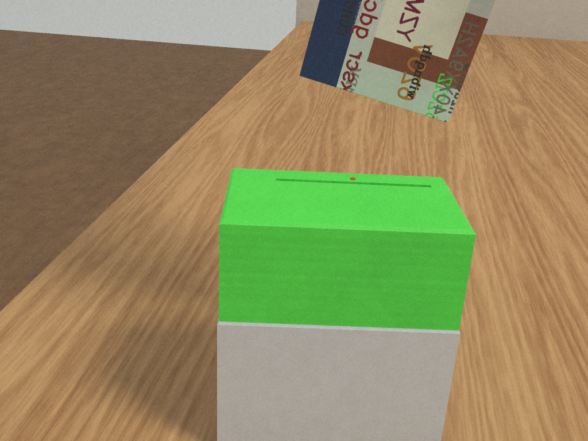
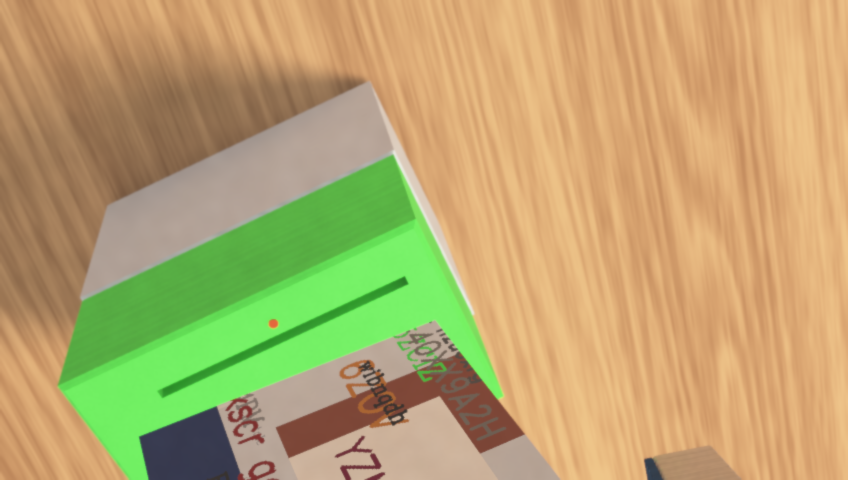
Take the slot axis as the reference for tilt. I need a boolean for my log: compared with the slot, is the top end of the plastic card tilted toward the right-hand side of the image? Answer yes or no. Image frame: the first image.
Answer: yes
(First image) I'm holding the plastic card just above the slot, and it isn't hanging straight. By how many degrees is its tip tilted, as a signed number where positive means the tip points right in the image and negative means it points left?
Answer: -12°
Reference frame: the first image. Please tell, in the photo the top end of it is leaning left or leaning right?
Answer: right
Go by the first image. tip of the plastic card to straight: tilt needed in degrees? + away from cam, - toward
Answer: -3°
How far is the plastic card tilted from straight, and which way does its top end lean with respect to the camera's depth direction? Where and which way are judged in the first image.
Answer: 3 degrees, top end toward the camera
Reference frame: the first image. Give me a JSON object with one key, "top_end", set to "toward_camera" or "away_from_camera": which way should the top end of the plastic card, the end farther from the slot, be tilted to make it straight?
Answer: {"top_end": "away_from_camera"}
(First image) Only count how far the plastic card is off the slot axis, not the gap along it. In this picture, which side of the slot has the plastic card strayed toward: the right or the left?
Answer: It has strayed toward the right.
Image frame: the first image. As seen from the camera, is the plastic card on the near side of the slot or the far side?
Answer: far
